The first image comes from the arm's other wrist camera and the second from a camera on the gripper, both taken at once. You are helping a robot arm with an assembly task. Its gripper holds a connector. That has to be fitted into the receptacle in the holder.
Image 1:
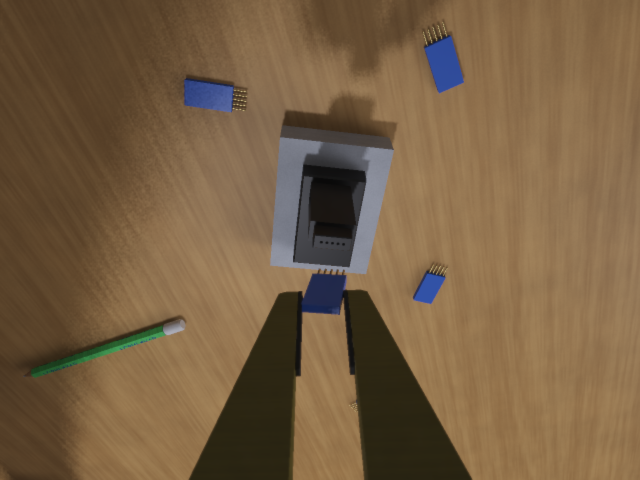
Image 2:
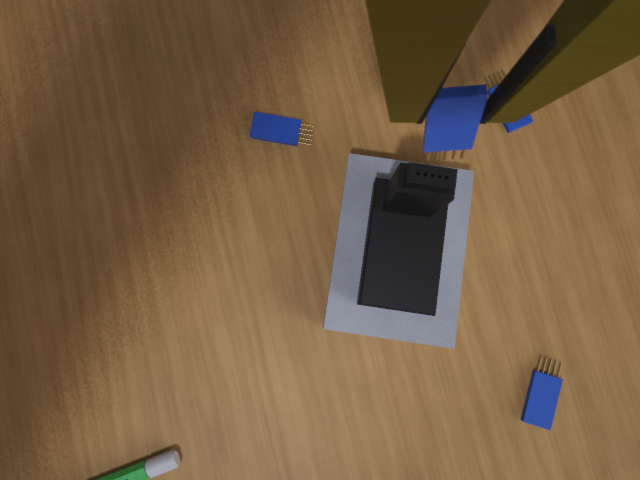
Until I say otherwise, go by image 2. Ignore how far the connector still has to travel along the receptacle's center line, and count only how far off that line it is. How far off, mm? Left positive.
0.9 mm
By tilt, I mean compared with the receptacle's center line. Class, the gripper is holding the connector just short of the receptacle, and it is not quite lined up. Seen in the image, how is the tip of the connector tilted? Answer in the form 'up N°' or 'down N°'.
down 12°
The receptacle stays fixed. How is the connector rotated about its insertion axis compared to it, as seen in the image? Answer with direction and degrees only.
counterclockwise 8 degrees
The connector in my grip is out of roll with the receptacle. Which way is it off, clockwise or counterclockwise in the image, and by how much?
Counterclockwise, by 8°.
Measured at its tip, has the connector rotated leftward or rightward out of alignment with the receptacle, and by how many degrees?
Rightward, 9°
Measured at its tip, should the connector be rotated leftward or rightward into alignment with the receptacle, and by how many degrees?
Leftward, 9°
